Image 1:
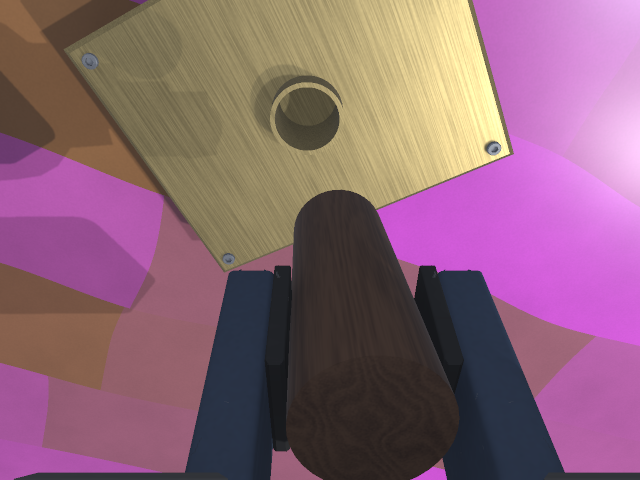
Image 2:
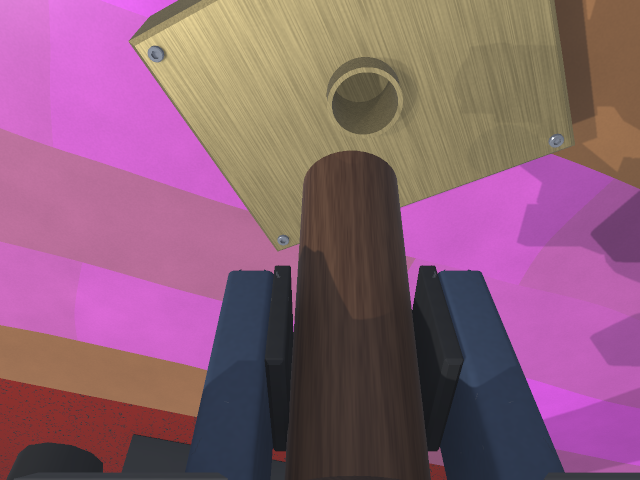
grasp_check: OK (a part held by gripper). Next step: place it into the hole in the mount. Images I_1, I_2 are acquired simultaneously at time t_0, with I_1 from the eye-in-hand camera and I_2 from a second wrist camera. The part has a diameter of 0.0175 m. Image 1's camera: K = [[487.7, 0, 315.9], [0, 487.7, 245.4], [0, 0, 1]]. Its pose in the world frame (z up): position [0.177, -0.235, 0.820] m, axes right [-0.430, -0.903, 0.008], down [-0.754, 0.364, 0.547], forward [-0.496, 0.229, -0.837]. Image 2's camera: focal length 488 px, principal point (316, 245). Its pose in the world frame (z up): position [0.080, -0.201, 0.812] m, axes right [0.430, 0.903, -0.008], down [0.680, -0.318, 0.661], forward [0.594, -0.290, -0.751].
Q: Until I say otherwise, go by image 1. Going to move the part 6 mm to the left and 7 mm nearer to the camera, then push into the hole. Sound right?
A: No. Tilt the part's rear end 9° further from the camera, pivoting on its tip. Then make that move, and slide it straight in.
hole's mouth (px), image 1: (307, 120)
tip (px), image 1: (337, 231)
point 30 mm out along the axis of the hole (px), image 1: (306, 164)
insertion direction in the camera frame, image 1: [-0.01, -0.55, 0.84]
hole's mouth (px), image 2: (364, 104)
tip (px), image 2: (350, 187)
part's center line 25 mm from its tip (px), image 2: (352, 300)
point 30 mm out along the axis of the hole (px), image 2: (373, 164)
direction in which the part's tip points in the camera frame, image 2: [0.03, -0.77, 0.63]
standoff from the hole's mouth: 48 mm
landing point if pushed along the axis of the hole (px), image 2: (341, 81)
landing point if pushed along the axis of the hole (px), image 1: (330, 142)
